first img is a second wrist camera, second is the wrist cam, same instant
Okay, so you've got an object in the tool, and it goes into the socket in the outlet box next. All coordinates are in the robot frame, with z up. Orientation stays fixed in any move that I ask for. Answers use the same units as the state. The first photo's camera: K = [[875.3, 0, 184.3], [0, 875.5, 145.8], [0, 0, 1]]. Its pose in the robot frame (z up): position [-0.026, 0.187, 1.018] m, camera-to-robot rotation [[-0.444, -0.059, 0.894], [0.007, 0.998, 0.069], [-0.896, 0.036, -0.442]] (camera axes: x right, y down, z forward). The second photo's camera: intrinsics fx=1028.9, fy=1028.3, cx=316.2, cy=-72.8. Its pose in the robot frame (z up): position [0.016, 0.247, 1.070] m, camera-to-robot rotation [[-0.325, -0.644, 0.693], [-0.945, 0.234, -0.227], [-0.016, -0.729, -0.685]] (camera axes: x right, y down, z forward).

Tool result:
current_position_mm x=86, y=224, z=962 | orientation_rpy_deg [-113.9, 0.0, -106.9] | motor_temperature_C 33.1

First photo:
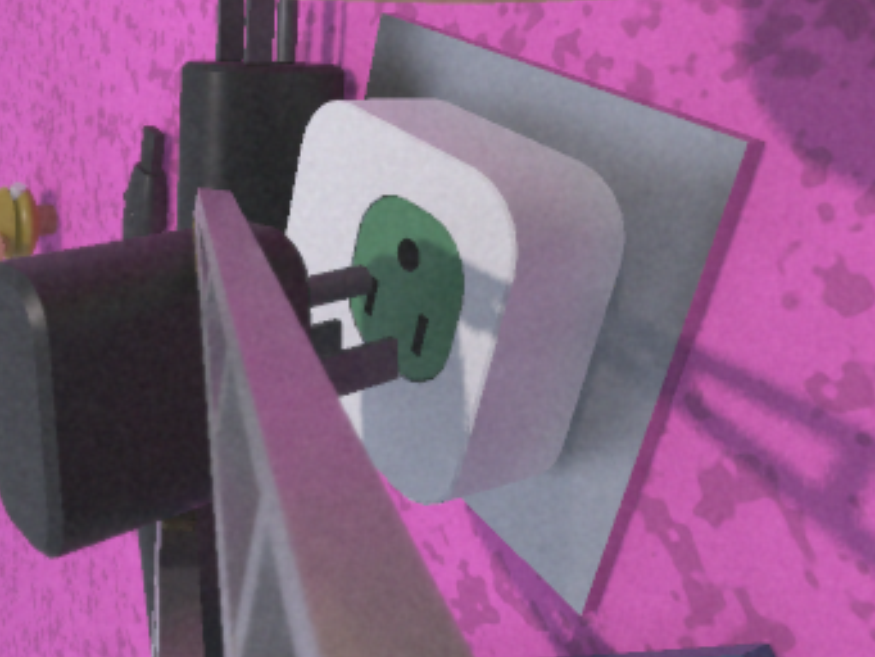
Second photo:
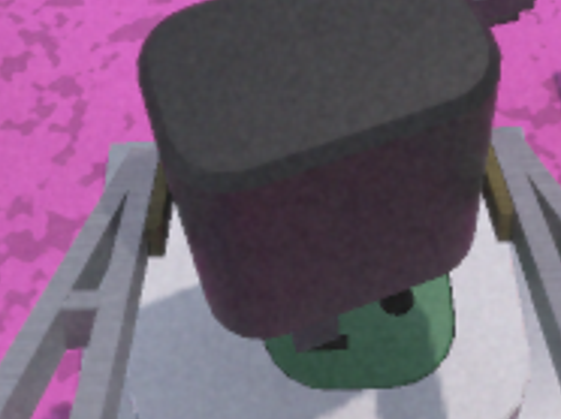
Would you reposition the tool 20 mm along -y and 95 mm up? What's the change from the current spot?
x=0, y=-20, z=95

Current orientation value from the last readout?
[-113.9, 0.0, -106.9]
